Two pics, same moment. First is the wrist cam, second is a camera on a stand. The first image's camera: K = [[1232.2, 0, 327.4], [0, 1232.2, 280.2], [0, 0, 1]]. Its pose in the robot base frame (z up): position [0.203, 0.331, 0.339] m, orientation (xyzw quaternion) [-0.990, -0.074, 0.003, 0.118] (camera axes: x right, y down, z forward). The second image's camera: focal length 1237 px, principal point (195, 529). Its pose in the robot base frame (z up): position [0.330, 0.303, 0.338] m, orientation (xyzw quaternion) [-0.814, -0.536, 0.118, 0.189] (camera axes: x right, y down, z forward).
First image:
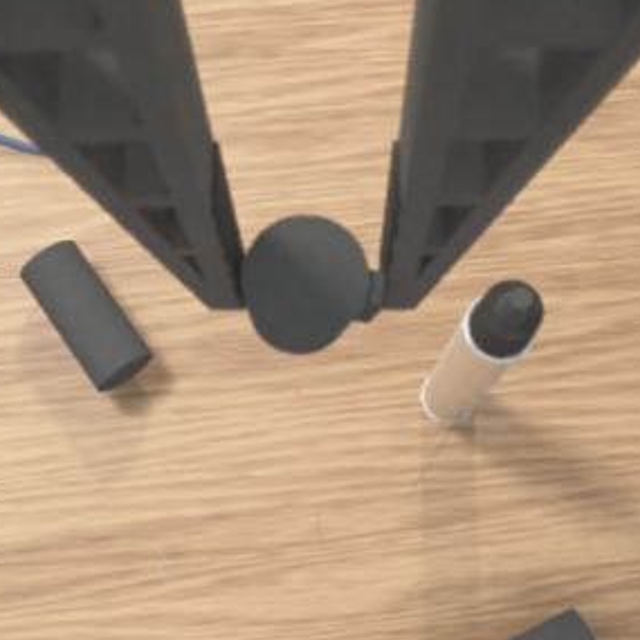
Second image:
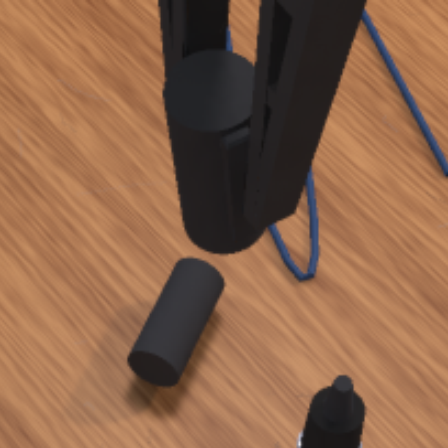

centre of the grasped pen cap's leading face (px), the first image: (299, 302)
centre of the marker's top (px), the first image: (521, 297)
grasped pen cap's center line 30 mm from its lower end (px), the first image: (304, 281)
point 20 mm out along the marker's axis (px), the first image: (544, 267)
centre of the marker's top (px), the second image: (343, 383)
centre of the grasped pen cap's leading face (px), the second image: (225, 218)
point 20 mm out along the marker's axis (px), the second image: (357, 318)
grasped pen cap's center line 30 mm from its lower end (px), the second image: (214, 110)
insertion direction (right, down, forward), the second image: [-0.01, 0.43, 0.90]
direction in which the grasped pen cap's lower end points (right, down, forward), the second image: [0.08, 0.34, 0.94]
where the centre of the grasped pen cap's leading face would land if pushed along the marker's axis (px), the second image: (223, 256)
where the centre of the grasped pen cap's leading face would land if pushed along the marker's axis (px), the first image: (300, 318)
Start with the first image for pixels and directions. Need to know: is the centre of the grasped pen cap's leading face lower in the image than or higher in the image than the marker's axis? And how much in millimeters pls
lower, 3 mm
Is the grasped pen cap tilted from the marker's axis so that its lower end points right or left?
left
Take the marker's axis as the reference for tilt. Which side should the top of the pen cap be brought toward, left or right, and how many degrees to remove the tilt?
Left, 2°
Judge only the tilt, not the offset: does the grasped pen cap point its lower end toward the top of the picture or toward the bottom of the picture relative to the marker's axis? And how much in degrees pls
up, 7 deg
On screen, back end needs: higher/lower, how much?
Higher, 7°
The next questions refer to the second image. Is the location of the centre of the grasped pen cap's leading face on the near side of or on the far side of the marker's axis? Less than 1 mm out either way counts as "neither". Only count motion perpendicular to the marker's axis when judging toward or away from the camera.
far side
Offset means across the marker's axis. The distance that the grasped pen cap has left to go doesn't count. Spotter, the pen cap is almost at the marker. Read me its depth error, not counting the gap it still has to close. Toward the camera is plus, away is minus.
-25 mm
